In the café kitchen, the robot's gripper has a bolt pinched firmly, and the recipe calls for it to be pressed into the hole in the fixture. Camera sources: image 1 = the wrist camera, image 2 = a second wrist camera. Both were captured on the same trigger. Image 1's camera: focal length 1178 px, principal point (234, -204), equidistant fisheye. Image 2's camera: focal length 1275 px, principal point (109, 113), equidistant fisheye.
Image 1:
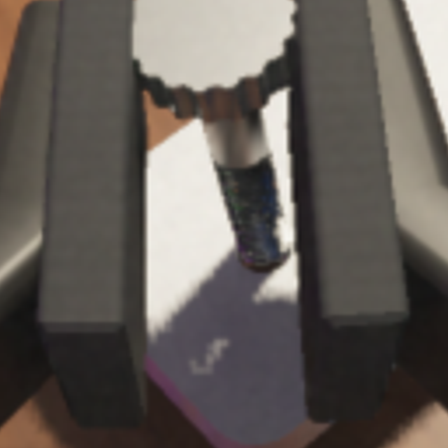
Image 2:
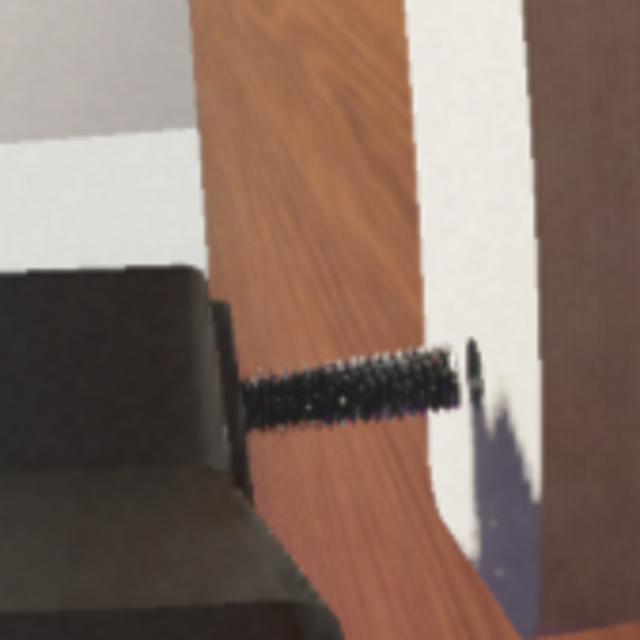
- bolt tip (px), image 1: (263, 242)
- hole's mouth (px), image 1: (263, 248)
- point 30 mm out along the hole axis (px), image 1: (247, 59)
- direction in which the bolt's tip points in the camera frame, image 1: [0.13, 0.75, 0.65]
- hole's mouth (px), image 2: (474, 374)
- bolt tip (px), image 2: (454, 376)
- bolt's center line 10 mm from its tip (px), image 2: (310, 397)
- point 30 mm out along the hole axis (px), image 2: (32, 413)
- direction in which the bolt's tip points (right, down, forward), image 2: [0.99, -0.13, -0.08]
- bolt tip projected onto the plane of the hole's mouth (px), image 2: (474, 374)
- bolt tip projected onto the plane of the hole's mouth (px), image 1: (263, 248)
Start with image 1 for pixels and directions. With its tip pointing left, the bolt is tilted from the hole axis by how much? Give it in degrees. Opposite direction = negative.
-4
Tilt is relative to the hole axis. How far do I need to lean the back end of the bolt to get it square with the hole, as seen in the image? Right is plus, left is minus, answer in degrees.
4°
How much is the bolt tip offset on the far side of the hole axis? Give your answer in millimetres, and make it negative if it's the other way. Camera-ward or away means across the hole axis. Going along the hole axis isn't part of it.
0.0
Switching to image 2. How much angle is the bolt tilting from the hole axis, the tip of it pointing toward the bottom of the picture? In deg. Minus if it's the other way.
-2
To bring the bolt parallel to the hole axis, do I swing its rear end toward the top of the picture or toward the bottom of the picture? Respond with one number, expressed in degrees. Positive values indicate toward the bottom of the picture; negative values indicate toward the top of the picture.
-2
